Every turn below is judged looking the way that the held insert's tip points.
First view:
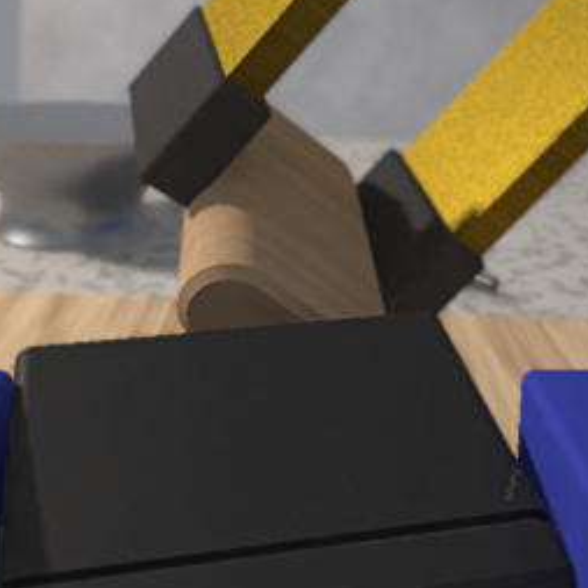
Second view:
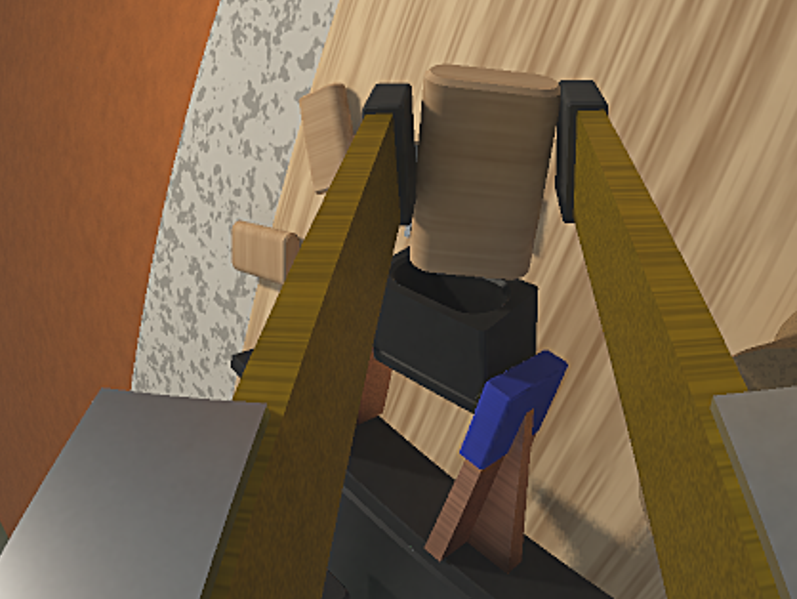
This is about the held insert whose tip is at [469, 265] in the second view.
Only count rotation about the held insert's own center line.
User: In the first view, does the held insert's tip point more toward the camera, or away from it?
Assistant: Toward

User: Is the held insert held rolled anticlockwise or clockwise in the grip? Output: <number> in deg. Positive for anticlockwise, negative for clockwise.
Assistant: 0

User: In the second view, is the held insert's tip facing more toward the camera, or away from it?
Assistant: Away

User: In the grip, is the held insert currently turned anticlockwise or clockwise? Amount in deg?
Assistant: 0°
